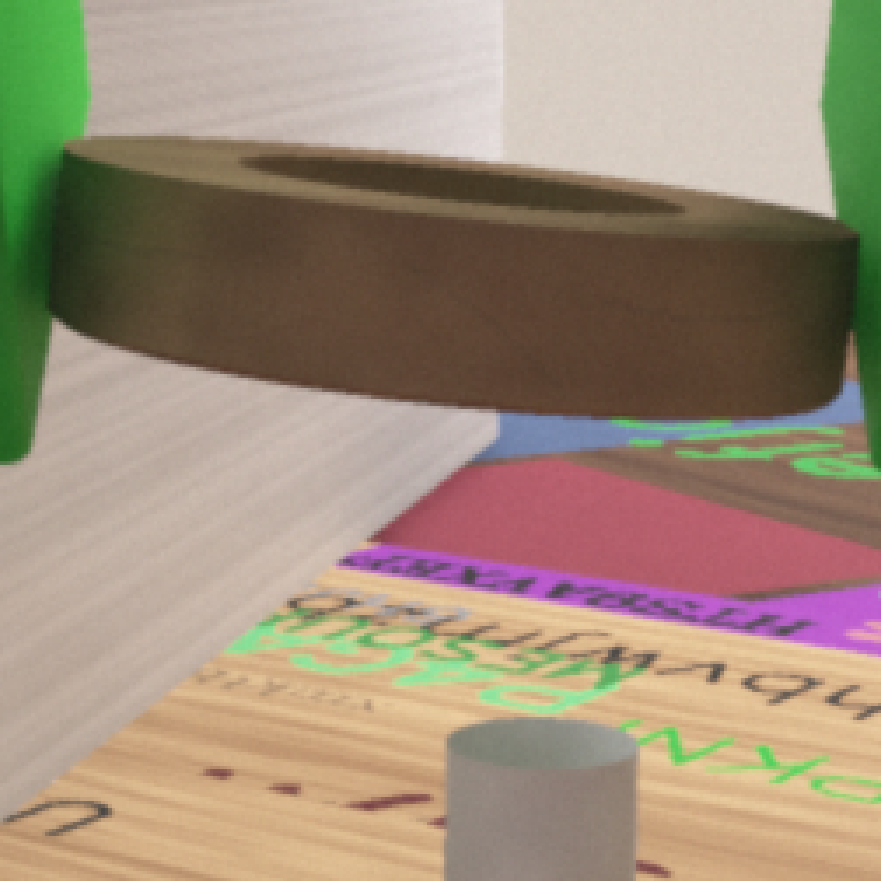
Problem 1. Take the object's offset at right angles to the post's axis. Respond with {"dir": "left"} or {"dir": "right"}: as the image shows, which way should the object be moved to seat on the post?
{"dir": "right"}
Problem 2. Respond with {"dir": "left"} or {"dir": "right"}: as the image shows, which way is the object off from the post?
{"dir": "left"}
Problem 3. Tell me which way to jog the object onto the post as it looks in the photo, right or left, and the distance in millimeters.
Right, 3.7 millimeters
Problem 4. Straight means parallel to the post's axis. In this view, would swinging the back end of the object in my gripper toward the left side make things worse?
No
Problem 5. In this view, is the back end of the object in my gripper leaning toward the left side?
No
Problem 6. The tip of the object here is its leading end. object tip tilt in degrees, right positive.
-6
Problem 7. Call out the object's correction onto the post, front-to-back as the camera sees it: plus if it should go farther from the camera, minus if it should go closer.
-12.5 mm
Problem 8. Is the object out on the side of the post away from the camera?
Yes
